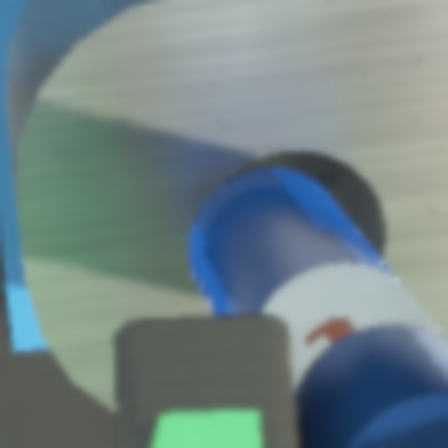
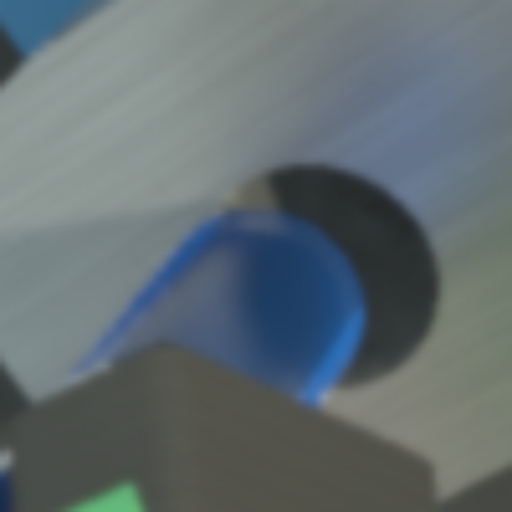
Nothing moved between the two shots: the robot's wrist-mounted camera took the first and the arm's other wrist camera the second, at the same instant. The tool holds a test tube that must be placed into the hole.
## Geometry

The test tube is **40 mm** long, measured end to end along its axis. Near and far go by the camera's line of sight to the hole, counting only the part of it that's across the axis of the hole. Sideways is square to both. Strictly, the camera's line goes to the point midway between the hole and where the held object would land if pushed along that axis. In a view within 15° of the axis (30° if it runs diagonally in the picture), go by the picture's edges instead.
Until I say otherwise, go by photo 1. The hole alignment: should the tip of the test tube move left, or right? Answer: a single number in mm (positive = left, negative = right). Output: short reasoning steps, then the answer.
Leading end at (264, 241), hole at (293, 240)
Gap along the axis ≈ 1.7 mm
Pushed straight in, it lands at (260, 232)
Its miss has a component of 27.7 px left
Scale that way ≈ 16.78 px/mm
Offset = 27.7 / 16.78 = 1.7 mm
So: -1.7

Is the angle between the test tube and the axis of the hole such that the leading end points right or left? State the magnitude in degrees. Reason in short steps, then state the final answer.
Leading end at (264, 241)
30 mm back along its center line: (381, 413)
If it were straight, that would be at (332, 439)
The difference has a component of 55.3 px right
At about 20.36 px/mm, that's 55.3 / 20.36 = 2.7 mm
Its tail end leans asin(2.7 / 30) = 5° that way, so its leading end points left
So: 5° left

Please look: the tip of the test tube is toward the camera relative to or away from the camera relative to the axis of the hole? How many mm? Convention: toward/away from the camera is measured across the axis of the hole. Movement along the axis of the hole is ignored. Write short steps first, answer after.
Photo 1: leading end at (264, 241), hole at (293, 240)
Photo 2: leading end at (265, 299), hole at (317, 278)
Let g be the gap along the axis, d the offset away from photo 1's camera, and s the offset to the right in photo 1
s ≈ -1.7 mm
In photo 1 it looks -0.5 mm out along the axis: 0.35 g + 0.94 d + 0.01 s = -0.5
In photo 2 it looks 2.1 mm out along the axis: 0.49 g + 0.11 d - 0.86 s = 2.1
Solving: g = 1.5 mm, d = -1.1 mm
So: 1.1 mm toward

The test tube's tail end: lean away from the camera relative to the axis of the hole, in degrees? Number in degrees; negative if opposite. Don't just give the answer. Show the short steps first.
If it were straight, the test tube would be seen about 20° from end-on
It's seen about 20° from end-on
Its tail end leans 20 - 20 = 0°
So: 0

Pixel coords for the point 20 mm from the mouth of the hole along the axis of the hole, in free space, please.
(339, 362)

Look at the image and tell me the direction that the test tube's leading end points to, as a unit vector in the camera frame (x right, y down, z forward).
[-0.10, -0.38, 0.92]

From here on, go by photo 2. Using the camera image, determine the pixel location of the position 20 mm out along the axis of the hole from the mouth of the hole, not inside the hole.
(177, 474)

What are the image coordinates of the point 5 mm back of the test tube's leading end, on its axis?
(236, 338)

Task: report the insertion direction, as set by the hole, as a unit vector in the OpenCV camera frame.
[0.47, -0.50, 0.73]

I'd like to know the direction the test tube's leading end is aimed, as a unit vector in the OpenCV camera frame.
[0.43, -0.44, 0.79]

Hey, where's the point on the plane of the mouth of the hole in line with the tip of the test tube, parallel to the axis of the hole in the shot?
(276, 284)

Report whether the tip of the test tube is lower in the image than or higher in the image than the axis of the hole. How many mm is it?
0.8 mm lower
